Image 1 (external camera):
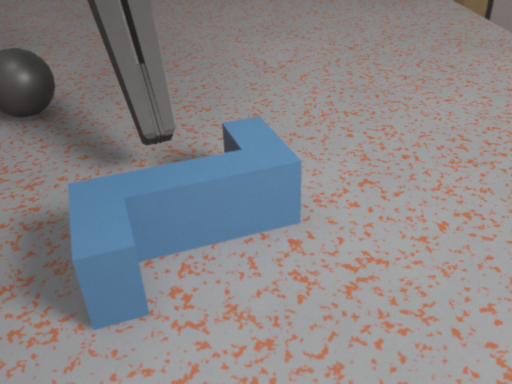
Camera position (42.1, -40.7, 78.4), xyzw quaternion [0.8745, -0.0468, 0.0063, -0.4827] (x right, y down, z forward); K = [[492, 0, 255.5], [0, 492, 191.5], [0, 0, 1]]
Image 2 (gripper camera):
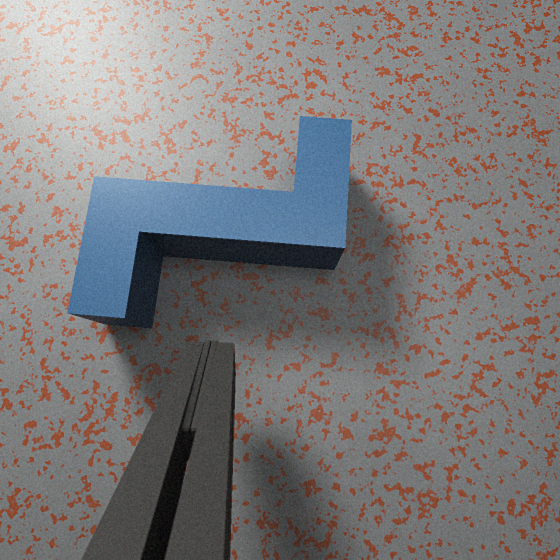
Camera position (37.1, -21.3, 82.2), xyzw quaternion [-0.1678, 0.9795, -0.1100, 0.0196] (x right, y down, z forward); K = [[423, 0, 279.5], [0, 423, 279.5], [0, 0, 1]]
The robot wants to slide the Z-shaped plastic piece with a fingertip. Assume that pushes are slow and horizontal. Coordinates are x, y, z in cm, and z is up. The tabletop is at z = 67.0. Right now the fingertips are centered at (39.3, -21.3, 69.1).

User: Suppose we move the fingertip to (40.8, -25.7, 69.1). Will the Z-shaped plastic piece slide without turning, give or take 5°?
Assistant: Yes

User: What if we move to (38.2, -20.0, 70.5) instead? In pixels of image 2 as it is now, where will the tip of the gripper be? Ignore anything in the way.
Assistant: (225, 409)
